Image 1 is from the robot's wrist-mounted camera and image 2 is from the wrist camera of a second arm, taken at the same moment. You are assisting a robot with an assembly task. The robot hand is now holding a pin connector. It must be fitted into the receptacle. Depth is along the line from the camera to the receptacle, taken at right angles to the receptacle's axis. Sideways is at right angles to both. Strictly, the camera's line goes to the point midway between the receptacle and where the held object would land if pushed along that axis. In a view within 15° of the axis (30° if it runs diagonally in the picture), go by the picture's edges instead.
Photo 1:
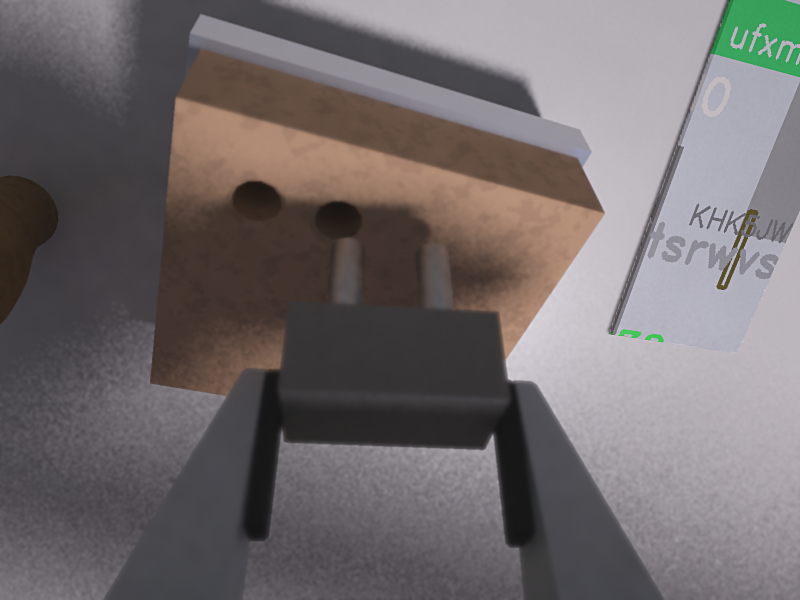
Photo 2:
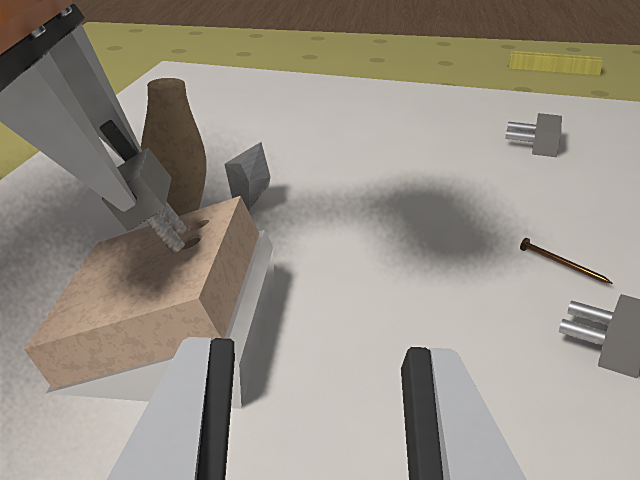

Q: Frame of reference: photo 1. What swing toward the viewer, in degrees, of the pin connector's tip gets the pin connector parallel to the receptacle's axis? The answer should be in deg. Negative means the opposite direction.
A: -9

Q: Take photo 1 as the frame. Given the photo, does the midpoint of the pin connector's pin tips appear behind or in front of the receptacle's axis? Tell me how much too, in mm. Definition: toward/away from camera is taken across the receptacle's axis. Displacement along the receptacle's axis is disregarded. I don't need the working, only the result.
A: Behind, 2.0 mm

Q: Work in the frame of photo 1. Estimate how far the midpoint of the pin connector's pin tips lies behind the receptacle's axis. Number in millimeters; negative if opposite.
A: +2.0

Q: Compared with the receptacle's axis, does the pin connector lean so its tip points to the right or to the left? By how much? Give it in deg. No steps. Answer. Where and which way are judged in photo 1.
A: Right, 1°

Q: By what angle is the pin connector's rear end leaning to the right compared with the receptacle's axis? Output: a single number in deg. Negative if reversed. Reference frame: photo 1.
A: -1

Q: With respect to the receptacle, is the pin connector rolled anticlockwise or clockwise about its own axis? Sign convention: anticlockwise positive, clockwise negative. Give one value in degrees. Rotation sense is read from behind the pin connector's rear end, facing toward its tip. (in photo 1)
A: +13
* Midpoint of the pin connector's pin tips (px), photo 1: (390, 251)
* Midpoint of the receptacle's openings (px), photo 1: (298, 214)
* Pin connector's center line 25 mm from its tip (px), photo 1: (390, 411)
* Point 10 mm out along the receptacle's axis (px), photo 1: (292, 258)
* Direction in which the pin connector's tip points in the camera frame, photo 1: [0.00, -0.79, 0.62]
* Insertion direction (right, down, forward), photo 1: [-0.03, -0.68, 0.73]
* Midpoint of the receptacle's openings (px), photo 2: (194, 232)
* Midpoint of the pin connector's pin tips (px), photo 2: (179, 239)
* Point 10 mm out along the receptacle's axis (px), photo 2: (180, 207)
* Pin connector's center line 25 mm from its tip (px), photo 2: (128, 175)
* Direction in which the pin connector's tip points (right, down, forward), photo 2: [0.52, 0.75, 0.41]
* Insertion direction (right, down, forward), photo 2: [0.37, 0.82, 0.44]
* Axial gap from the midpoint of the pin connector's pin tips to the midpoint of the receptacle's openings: 5.2 mm
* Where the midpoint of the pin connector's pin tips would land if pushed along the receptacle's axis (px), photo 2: (187, 253)
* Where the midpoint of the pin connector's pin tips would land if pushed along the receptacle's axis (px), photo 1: (389, 229)
